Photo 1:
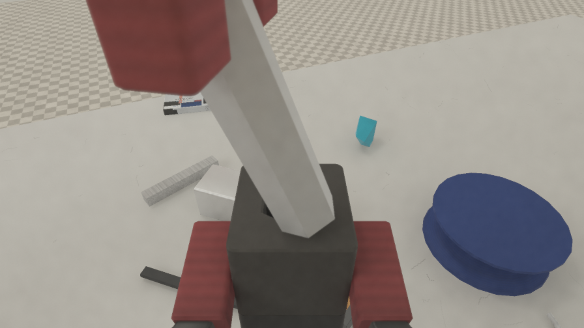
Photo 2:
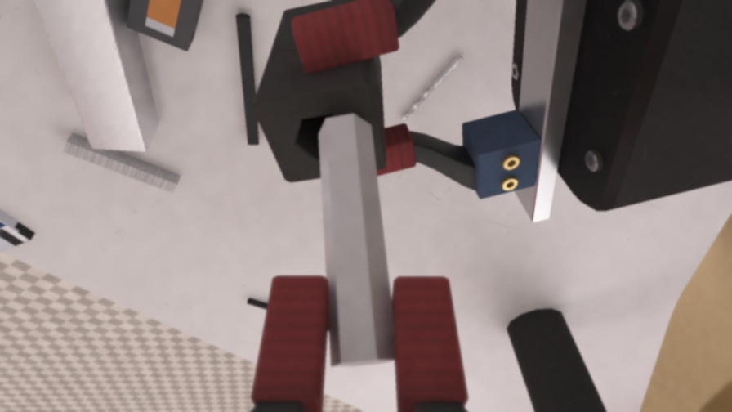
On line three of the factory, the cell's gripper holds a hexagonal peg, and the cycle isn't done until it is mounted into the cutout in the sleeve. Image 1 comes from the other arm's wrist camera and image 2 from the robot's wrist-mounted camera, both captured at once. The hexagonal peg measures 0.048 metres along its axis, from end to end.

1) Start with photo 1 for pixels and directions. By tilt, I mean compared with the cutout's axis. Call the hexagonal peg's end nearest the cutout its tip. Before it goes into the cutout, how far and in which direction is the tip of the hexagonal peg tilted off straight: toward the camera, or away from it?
2° away from the camera
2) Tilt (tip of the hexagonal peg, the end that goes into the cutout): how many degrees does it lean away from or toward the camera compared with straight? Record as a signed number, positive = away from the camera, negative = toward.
2°
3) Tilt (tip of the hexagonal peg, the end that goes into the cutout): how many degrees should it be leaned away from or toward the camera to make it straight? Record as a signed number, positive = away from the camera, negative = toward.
-2°
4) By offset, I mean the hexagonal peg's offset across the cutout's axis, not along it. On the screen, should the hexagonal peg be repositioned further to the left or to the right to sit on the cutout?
It should be repositioned further to the left.
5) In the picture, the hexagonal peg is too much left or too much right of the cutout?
Too much right
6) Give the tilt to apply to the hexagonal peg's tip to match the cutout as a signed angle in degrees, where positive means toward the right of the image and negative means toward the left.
-20°
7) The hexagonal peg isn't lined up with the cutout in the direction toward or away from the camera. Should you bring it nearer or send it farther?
Farther
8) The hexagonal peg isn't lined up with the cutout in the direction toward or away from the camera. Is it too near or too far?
Too near
